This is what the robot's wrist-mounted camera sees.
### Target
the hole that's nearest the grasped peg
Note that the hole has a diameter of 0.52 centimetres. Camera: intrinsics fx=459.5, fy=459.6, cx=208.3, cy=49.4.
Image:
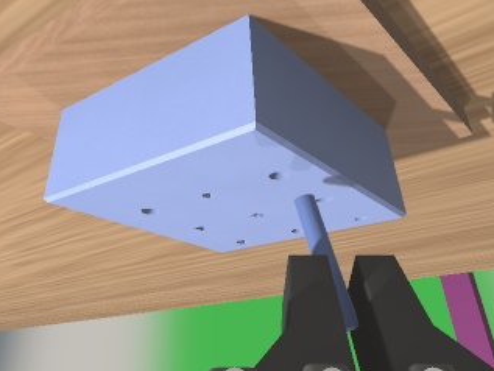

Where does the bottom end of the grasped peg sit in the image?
(304, 198)
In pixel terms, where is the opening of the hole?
(279, 175)
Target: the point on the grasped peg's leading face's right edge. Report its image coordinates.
(314, 196)
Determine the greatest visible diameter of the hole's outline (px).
21 px
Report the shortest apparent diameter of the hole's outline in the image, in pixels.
8 px
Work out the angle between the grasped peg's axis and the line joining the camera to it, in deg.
69 deg
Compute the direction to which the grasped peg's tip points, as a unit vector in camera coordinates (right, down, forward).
[-0.18, -0.73, 0.65]
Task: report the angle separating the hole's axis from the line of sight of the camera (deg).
69 deg
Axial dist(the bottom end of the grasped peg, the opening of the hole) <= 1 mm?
No
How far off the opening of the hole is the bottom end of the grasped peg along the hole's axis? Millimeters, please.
5.9 mm
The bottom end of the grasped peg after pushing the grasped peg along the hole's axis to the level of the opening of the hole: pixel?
(301, 174)
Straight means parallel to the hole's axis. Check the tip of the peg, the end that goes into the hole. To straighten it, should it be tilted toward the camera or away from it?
Toward the camera
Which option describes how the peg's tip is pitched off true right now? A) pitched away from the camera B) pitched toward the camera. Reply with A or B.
A
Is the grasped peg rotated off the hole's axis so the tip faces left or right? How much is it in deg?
Left, 11 deg
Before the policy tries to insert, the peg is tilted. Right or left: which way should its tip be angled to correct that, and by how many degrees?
Right, 11 degrees
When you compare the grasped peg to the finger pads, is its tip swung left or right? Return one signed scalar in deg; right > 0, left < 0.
-11
